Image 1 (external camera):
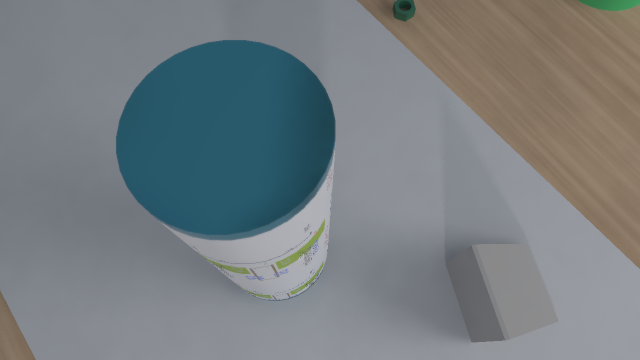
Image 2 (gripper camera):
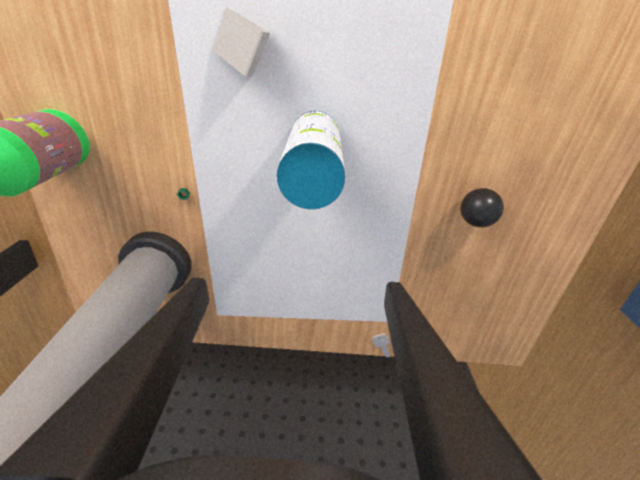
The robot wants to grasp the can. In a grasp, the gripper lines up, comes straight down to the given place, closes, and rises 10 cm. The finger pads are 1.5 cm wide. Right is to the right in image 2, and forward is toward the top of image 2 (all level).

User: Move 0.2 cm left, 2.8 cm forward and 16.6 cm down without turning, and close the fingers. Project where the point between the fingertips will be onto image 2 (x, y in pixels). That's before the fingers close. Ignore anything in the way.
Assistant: (308, 135)

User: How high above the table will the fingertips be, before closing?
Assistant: 10.1 cm

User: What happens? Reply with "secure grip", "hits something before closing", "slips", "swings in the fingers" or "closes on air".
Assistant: slips
